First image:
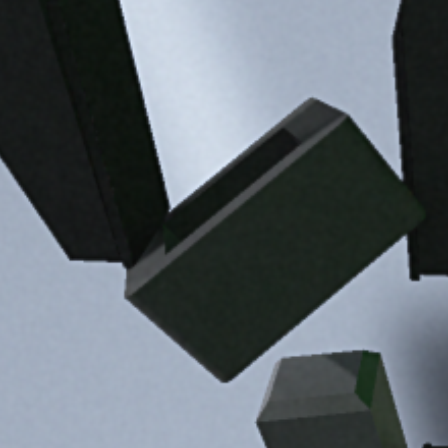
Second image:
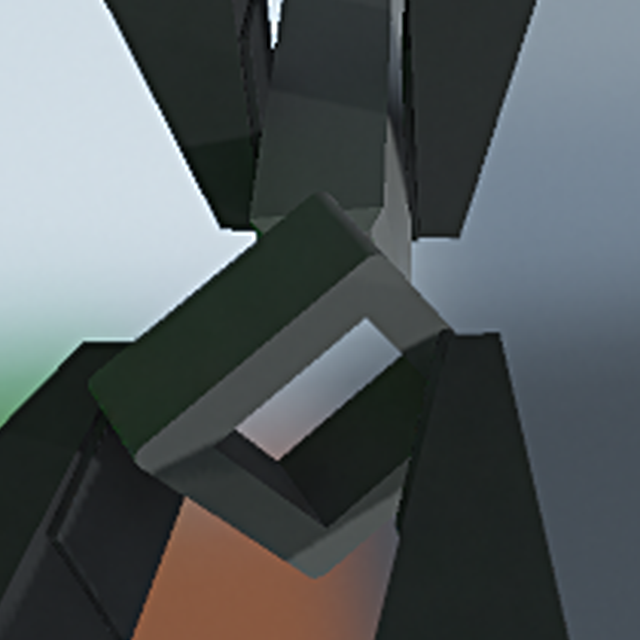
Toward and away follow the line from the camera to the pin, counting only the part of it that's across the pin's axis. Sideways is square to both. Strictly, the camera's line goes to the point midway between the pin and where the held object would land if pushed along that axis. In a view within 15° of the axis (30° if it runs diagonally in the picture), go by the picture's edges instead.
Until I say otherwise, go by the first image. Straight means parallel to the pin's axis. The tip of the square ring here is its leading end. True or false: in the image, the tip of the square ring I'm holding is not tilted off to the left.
True
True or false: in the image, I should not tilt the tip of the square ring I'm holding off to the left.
False
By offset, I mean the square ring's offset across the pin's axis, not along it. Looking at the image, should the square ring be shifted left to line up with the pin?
Yes
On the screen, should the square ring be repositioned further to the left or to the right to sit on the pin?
It should be repositioned further to the left.
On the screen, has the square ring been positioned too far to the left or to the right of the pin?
It has been positioned too far to the right.
